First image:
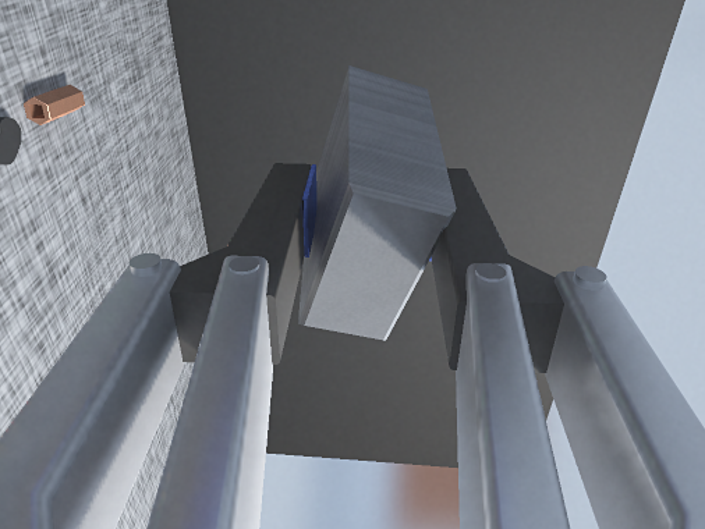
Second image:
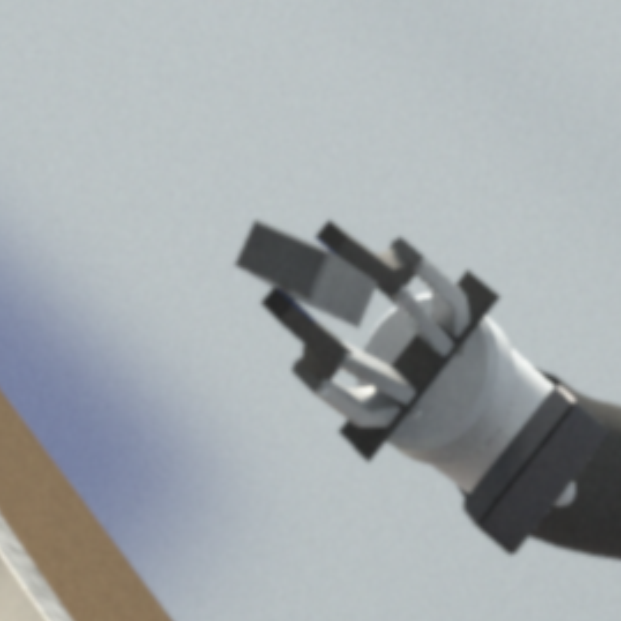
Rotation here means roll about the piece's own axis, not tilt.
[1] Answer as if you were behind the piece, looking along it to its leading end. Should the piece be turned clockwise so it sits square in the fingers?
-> No

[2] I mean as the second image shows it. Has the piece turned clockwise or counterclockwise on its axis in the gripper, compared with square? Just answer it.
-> Counterclockwise

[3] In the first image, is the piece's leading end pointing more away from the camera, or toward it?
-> Away
